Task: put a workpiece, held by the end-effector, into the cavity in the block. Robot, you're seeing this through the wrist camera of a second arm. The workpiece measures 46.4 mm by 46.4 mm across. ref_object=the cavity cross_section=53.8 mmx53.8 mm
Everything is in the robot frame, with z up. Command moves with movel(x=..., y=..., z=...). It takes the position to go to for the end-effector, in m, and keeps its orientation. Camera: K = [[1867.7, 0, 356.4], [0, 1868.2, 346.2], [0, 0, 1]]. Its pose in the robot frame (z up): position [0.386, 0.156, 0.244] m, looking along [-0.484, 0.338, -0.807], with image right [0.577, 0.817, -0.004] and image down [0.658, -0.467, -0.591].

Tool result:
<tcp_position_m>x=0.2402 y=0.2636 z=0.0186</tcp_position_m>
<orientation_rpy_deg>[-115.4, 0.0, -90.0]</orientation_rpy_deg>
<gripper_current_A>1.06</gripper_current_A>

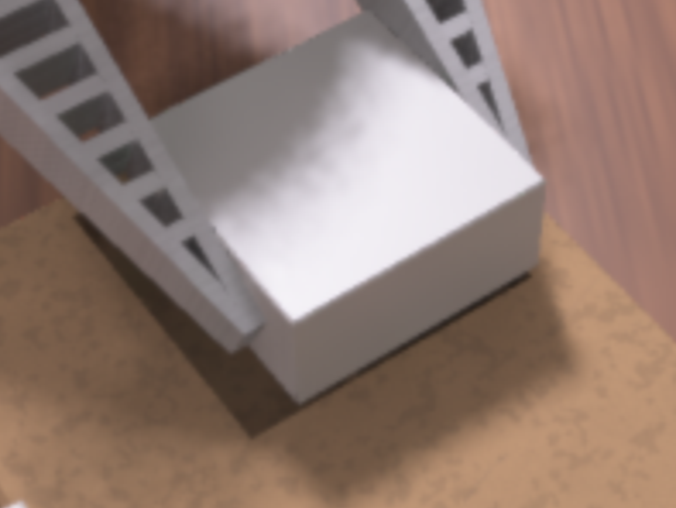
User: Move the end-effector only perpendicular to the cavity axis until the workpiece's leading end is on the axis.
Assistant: movel(x=0.2372, y=0.2582, z=0.0186)
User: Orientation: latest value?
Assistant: [-115.4, 0.0, -90.0]
